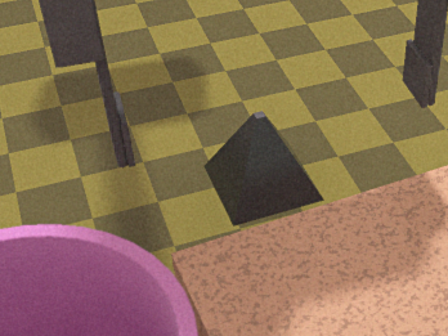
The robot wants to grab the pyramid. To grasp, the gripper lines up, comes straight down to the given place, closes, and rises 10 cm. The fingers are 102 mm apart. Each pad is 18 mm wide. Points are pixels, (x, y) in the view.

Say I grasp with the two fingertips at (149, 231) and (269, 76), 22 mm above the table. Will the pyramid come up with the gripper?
No
